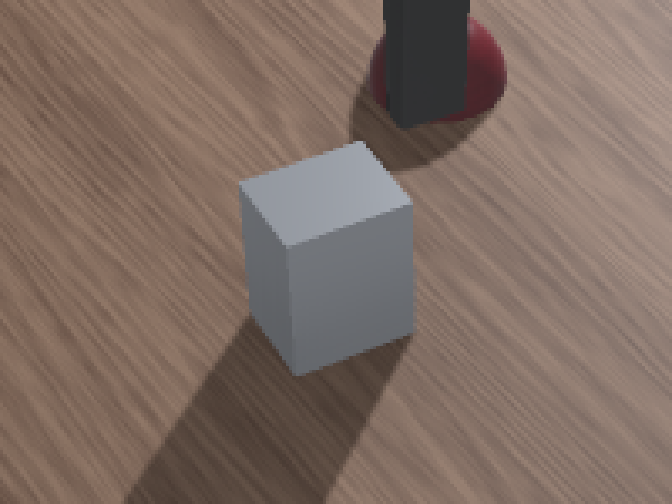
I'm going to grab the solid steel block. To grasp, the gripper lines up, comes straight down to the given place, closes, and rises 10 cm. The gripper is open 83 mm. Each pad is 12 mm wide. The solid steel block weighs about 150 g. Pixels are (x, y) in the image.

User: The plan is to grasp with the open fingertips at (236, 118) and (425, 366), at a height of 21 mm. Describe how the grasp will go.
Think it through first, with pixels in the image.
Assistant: Way in: clear.
The fingers overlap it by 12 mm from their tips.
Width at the pads: 20 mm
Once gripped, the pads press on it head-on.
Weight: about 150 g
Center of mass: (328, 259), 1 mm horizontally from the middle of where it's gripped
The pads can hold that.
Answer: It's held firmly, and lifts cleanly.
